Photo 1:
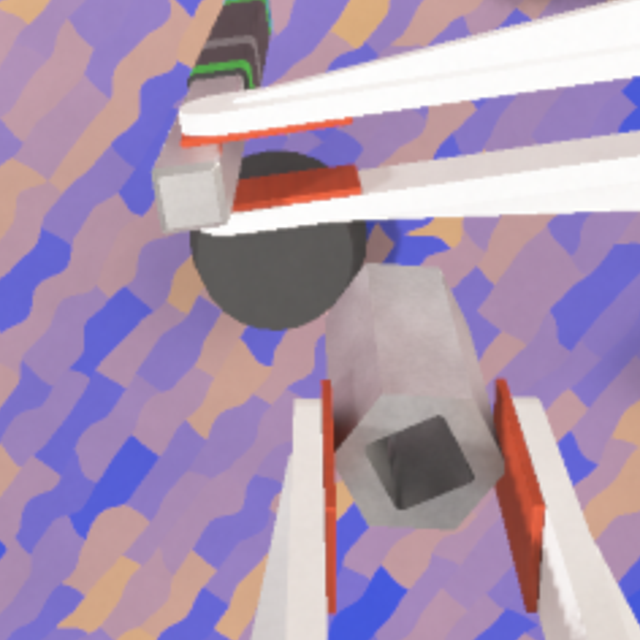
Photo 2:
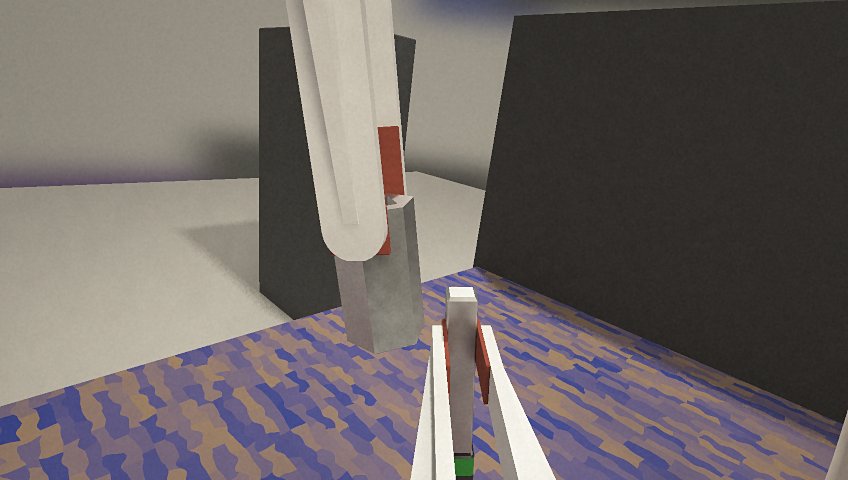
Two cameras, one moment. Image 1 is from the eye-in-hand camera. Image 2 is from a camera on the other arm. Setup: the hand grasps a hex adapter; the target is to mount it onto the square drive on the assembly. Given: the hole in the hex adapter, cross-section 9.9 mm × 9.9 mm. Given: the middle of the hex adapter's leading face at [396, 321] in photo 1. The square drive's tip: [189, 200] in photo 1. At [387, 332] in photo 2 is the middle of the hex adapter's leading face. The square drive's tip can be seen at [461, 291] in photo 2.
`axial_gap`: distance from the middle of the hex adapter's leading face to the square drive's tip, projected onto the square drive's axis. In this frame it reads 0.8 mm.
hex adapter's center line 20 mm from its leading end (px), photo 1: [409, 397]
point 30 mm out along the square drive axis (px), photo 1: [163, 282]
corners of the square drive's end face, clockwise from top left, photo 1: [156, 176], [213, 168], [223, 223], [166, 231]
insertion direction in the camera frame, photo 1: [-0.01, -0.27, 0.96]
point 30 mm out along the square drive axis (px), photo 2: [464, 197]
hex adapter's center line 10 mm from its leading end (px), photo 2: [382, 296]
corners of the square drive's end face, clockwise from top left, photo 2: [448, 286], [472, 286], [475, 297], [449, 297]
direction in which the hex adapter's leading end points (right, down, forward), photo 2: [0.08, 0.95, 0.32]
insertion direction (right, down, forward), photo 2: [0.00, 0.95, 0.32]
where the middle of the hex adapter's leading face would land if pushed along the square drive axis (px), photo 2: [387, 335]
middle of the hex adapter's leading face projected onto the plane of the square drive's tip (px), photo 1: [396, 318]
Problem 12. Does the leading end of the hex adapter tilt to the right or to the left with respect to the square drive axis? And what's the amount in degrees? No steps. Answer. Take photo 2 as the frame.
5° right
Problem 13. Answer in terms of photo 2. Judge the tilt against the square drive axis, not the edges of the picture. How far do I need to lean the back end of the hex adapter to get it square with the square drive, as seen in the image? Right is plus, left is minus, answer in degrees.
5°
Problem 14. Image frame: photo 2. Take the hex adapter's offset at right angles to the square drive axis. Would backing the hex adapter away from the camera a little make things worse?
No
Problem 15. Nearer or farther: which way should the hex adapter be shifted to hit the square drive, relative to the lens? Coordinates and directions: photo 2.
Farther
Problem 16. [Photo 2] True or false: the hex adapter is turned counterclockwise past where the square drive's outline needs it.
True
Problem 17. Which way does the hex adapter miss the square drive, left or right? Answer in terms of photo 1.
right
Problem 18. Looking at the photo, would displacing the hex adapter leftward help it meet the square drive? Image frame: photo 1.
Yes
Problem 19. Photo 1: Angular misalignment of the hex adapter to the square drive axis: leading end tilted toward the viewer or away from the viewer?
toward
